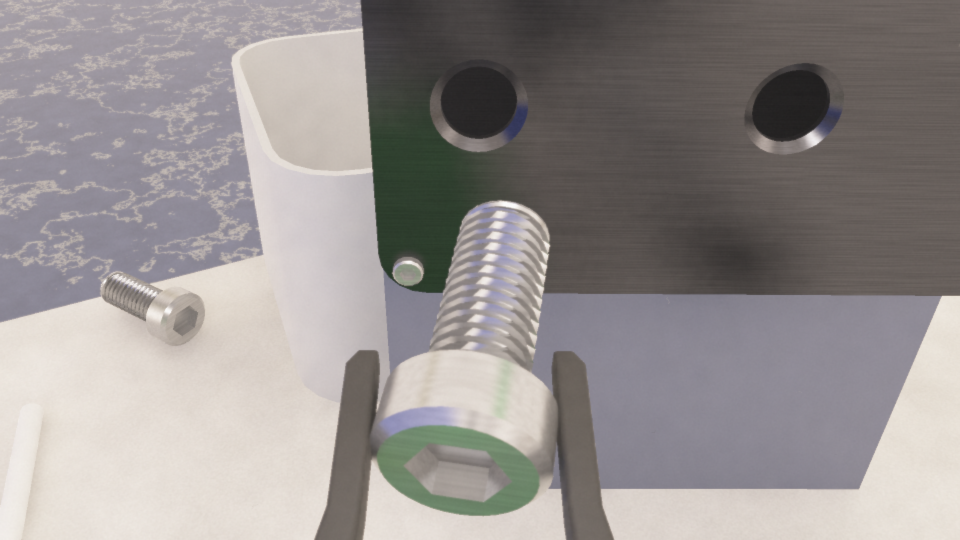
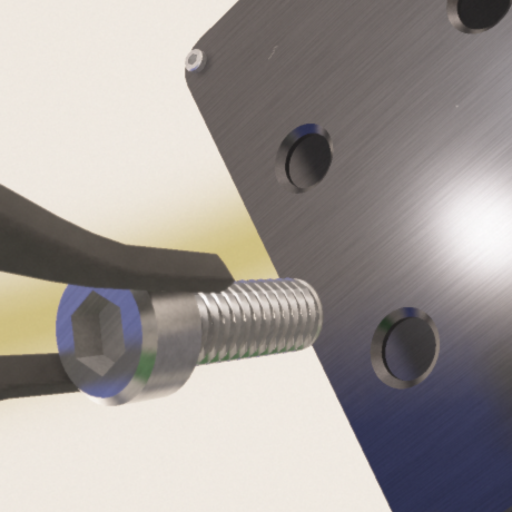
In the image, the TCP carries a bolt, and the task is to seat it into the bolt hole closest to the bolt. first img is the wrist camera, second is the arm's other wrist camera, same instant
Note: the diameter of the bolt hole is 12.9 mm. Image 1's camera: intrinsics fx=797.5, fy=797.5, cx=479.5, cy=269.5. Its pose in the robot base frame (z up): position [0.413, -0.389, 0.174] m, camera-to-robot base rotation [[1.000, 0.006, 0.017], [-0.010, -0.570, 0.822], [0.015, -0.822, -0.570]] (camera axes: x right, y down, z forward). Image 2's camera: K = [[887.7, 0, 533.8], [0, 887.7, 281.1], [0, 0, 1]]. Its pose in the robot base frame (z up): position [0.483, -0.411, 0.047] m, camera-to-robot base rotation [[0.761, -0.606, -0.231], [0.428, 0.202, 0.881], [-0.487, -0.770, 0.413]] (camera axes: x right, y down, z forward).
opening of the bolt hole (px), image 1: (479, 107)
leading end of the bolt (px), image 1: (505, 233)
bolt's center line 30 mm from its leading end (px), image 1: (466, 426)
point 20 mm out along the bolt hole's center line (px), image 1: (480, 162)
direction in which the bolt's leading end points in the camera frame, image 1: [0.15, -0.69, 0.70]
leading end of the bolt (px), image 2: (296, 314)
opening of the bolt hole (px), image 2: (404, 347)
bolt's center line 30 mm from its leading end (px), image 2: (136, 329)
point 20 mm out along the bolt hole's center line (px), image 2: (341, 332)
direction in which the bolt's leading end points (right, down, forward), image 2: [0.46, -0.03, 0.89]
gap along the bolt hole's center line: 36.3 mm
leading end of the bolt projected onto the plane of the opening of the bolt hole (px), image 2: (419, 345)
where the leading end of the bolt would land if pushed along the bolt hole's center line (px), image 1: (497, 117)
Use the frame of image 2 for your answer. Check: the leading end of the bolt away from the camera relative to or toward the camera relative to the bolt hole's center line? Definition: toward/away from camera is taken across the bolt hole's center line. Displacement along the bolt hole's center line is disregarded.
toward
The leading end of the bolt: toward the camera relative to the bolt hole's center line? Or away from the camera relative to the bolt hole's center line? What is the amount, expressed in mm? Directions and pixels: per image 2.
toward, 3.5 mm
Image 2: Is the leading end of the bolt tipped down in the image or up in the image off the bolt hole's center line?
up
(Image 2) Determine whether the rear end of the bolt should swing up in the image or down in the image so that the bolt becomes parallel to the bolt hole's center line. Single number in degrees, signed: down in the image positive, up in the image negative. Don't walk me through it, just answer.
-13
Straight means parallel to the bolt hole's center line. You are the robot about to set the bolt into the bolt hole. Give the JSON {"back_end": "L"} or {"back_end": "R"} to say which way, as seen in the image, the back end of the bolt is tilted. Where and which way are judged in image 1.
{"back_end": "L"}
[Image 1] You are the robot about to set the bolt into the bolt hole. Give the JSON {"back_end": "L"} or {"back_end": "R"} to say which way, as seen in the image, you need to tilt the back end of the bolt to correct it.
{"back_end": "R"}
